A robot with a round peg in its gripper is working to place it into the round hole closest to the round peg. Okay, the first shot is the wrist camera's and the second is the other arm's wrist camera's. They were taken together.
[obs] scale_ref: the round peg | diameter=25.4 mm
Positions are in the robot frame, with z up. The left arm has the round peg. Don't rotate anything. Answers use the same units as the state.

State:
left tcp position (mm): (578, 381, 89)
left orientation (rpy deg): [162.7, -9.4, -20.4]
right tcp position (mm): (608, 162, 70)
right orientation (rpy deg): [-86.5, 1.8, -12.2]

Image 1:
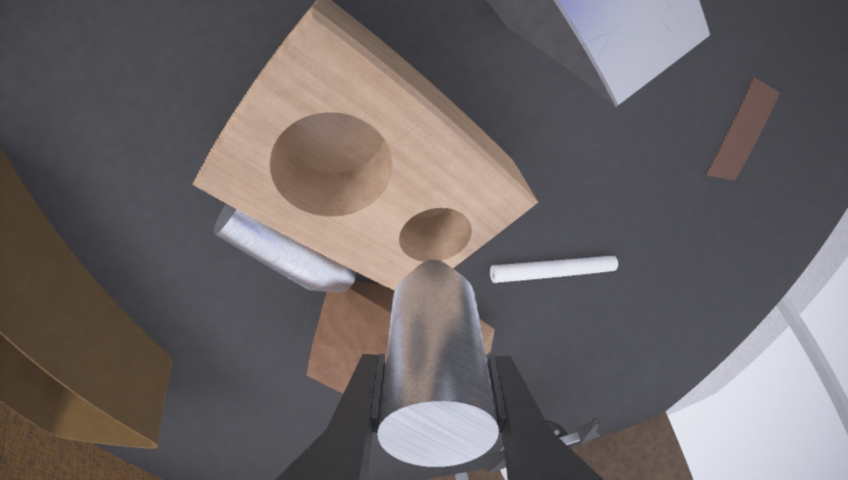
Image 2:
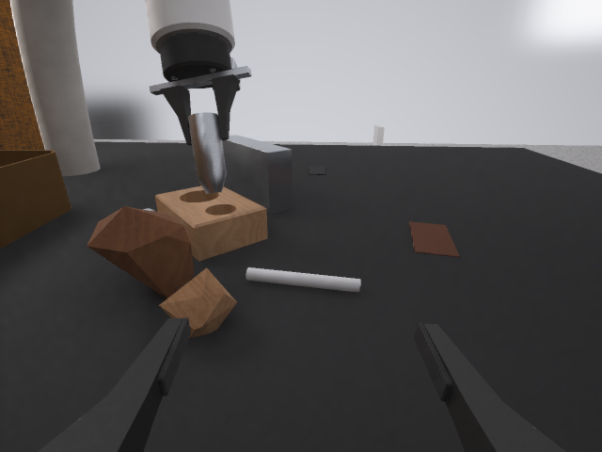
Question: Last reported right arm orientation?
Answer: [-86.5, 1.8, -12.2]
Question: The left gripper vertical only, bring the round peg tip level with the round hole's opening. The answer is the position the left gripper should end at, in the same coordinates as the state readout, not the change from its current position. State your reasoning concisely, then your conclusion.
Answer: Now at (578, 381, 89)
Move by (0, 0, -16)
x: 578 + 0 = 578
y: 381 + 0 = 381
z: 89 - 16 = 73
So: (578, 381, 73)
